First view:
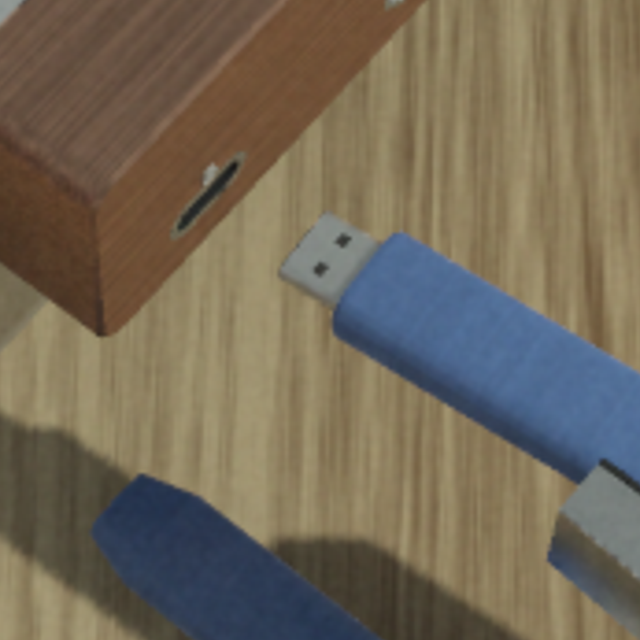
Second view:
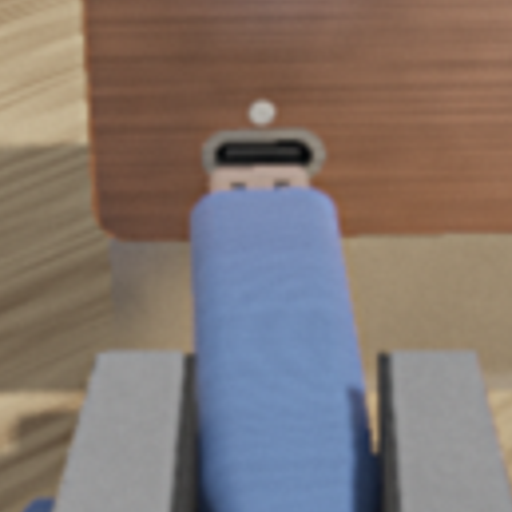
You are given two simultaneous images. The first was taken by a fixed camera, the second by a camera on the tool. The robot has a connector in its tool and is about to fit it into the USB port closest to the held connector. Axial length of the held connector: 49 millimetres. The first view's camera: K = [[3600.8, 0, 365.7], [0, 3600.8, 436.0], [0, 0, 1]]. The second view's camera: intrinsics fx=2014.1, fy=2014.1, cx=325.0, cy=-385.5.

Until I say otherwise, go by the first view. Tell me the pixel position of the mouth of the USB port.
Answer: (207, 195)
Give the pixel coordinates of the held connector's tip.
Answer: (302, 243)
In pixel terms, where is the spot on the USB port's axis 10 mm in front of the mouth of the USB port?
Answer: (290, 255)
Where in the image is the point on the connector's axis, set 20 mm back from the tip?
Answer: (482, 352)
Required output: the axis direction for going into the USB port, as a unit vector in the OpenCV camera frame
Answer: [-0.78, -0.58, 0.23]
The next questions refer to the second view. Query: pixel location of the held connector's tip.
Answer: (258, 179)
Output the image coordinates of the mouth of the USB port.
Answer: (263, 155)
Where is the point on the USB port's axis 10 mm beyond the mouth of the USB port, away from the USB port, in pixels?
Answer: (261, 216)
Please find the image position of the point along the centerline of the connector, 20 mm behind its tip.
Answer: (271, 308)
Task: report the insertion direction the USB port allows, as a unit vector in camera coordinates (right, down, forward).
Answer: [-0.01, -0.26, 0.96]
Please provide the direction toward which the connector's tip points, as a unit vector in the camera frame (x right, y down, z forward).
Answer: [-0.08, -0.21, 0.98]
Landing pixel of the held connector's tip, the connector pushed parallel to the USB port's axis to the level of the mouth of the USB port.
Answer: (261, 112)
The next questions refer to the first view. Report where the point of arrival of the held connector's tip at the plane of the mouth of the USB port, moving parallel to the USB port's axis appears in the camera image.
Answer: (207, 174)
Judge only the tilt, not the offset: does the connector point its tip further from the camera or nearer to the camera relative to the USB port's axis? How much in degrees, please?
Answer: Further, 1°
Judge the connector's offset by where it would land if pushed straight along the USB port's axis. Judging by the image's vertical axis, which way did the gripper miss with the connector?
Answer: Up
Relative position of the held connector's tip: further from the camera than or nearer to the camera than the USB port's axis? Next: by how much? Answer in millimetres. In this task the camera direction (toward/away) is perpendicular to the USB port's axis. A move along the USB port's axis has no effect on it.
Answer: Nearer, 4.1 mm
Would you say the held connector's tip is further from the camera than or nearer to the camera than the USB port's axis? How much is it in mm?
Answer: Nearer, 4.1 mm
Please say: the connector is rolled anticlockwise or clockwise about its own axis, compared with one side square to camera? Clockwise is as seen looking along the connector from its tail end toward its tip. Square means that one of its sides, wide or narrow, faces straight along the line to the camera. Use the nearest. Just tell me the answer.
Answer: Clockwise
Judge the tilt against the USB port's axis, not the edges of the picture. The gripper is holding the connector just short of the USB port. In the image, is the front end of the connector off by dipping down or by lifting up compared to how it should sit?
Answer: down
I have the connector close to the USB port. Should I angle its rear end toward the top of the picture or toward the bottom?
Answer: Bottom
